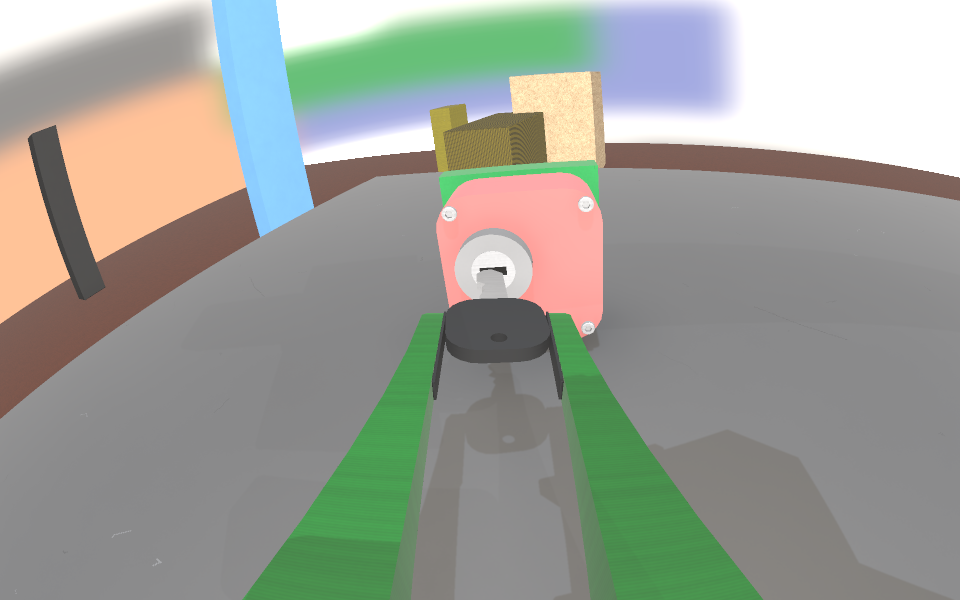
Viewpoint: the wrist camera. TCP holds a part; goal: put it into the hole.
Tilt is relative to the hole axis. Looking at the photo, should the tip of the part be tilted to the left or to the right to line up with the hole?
To the right.
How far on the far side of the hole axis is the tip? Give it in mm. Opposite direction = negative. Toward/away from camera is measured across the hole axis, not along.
-1.2
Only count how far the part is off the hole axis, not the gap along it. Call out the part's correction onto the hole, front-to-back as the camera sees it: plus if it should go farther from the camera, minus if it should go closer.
+1.2 mm
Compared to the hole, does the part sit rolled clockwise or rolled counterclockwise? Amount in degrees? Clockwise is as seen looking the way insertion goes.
6° clockwise
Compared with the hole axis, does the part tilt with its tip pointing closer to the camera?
No
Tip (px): (488, 273)
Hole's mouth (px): (493, 271)
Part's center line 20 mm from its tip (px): (492, 302)
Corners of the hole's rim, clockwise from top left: (479, 268), (506, 266), (507, 274), (480, 276)
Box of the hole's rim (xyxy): [479, 266, 507, 276]
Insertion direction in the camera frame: [0.09, -0.47, 0.88]
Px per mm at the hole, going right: 3.0
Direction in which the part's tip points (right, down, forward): [-0.06, -0.45, 0.89]
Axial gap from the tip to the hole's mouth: 4.8 mm
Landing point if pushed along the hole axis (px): (489, 267)
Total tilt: 9°
